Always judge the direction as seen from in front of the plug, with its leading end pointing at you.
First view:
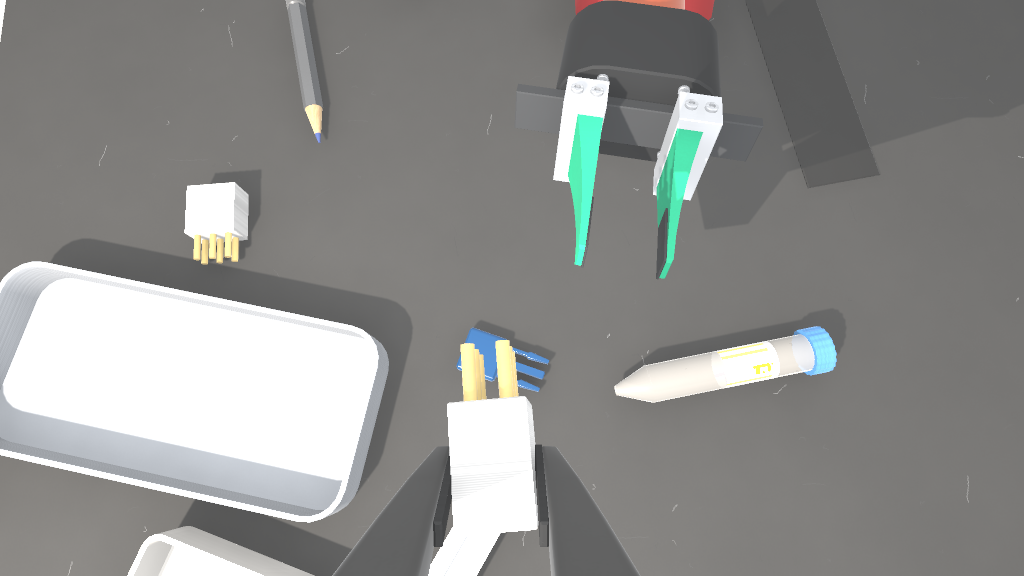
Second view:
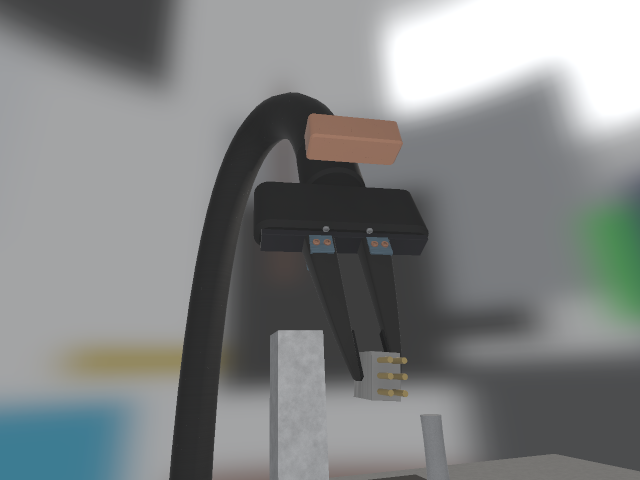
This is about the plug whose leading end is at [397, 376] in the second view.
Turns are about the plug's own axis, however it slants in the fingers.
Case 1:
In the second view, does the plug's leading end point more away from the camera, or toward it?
toward
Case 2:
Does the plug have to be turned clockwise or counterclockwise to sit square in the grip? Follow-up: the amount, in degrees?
counterclockwise, 4°
